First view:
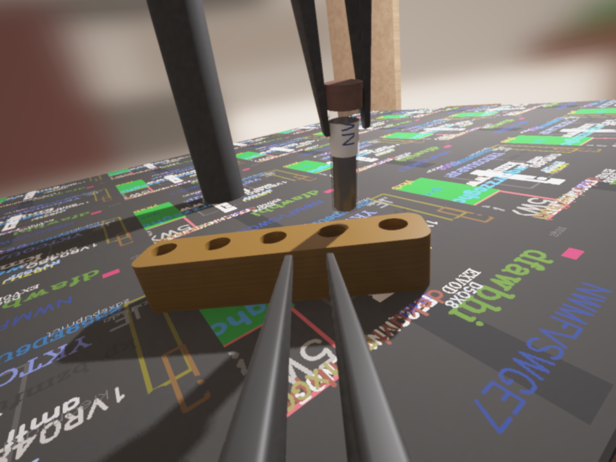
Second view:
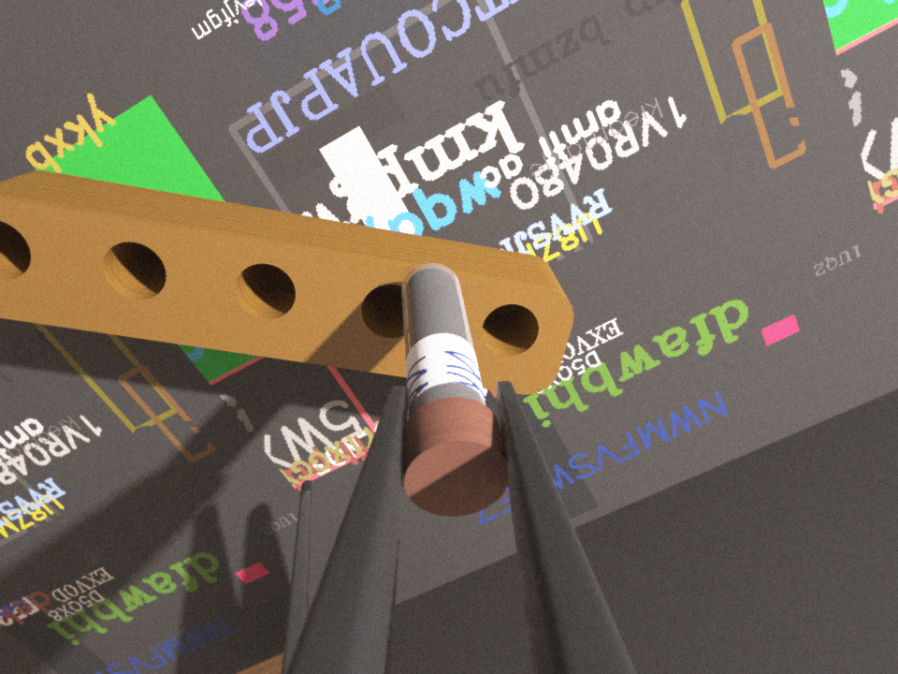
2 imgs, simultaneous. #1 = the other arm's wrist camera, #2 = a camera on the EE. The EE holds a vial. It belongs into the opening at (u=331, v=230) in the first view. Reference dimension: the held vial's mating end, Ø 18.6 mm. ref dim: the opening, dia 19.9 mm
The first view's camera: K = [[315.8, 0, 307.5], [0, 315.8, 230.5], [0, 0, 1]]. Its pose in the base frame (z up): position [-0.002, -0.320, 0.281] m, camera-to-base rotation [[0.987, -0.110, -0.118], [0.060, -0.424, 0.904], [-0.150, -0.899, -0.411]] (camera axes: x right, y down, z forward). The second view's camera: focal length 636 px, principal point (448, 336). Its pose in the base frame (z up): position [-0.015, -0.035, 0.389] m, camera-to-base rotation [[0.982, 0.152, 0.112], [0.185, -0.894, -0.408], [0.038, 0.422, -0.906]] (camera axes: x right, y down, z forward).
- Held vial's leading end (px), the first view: (345, 208)
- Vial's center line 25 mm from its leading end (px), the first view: (344, 175)
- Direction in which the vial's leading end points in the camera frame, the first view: [0.08, 0.84, 0.54]
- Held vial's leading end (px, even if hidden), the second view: (430, 287)
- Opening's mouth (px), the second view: (390, 311)
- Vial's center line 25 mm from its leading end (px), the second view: (436, 330)
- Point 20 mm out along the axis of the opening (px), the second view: (387, 336)
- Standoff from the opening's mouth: 10.1 mm
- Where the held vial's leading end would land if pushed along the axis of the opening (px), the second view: (430, 277)
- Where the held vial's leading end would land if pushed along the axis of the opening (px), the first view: (346, 220)
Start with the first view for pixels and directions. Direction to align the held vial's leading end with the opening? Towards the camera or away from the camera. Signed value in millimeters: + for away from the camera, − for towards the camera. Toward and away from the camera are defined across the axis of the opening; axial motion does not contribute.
-14.4
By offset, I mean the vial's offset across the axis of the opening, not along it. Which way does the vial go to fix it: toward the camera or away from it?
Toward the camera, 14.4 mm.
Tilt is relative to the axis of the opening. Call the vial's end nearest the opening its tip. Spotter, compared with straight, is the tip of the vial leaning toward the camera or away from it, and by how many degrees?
Away from the camera, 8°
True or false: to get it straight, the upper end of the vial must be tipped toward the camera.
False
